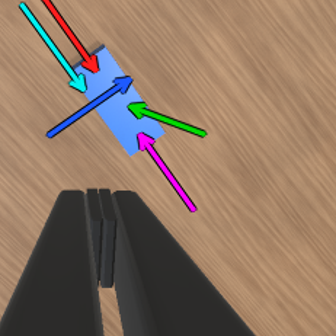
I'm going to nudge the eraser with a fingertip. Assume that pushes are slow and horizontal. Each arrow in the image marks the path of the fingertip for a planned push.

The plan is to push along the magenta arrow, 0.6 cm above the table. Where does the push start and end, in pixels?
From (193, 209) to (140, 135)

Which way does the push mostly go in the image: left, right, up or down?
up

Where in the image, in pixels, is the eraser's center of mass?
(116, 100)

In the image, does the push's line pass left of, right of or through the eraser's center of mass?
Through it

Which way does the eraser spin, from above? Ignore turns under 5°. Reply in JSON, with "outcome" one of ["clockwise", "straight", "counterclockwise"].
{"outcome": "straight"}
